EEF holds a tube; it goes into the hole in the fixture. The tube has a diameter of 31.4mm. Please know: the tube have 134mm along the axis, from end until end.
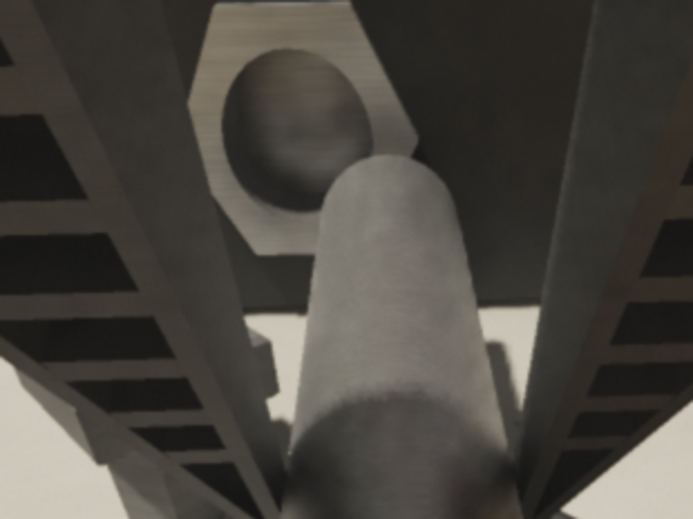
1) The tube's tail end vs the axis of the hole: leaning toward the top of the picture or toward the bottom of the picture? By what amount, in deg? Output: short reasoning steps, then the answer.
Tip at [389, 234]
50 mm back along its center line: [394, 347]
If it were straight, that would be at [394, 332]
The difference has a component of 15.8 px toward the bottom of the picture
At about 5.51 px/mm, that's 15.8 / 5.51 = 2.9 mm
Its tail end leans asin(2.9 / 50) = 3° that way, so its tip points toward the top of the picture
Answer: Down, 3 degrees
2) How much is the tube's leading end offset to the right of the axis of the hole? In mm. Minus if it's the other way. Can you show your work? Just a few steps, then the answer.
Tip at [389, 234], hole at [298, 143]
Gap along the axis ≈ 24.9 mm
Pushed straight in, it lands at [388, 200]
Its miss has a component of 85.9 px to the right
Scale that way ≈ 4.1 px/mm
Offset = 85.9 / 4.1 = 21.0 mm
Answer: 21.0
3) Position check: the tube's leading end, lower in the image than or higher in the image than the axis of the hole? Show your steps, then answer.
Tip at [389, 234], hole at [298, 143]
Gap along the axis ≈ 24.9 mm
Pushed straight in, it lands at [388, 200]
Its miss has a component of 58.7 px toward the bottom of the picture
Scale that way ≈ 4.69 px/mm
Offset = 58.7 / 4.69 = 12.5 mm
Answer: Lower
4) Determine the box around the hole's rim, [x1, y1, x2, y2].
[221, 48, 372, 223]
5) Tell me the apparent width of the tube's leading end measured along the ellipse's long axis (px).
148 px
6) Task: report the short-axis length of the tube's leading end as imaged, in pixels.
138 px
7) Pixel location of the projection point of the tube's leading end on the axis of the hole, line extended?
[288, 172]
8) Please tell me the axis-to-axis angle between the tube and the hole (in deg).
3 degrees
